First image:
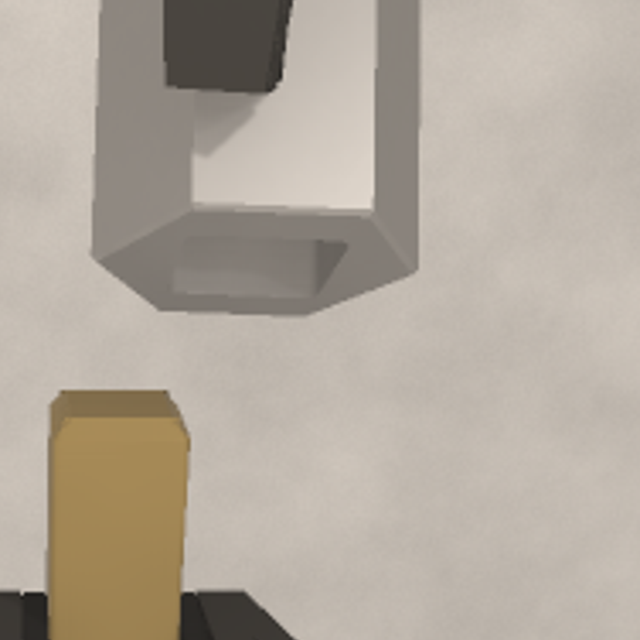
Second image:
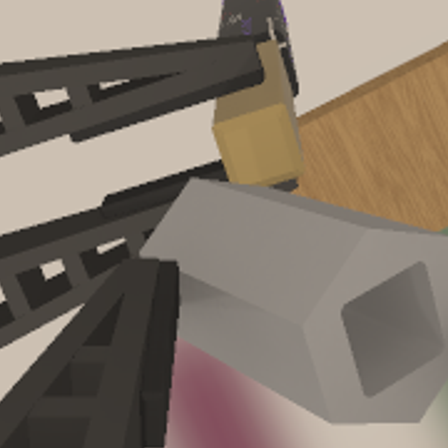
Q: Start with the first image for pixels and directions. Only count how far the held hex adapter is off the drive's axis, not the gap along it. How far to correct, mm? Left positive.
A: 8.5 mm
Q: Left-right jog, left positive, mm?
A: 8.5 mm
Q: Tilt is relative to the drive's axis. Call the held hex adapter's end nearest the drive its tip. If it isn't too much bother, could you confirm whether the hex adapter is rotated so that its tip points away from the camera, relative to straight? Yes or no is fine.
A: No
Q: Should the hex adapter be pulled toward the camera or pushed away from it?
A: pushed
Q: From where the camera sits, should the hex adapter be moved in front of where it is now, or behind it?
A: behind
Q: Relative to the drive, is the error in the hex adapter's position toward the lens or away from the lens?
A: Toward the lens
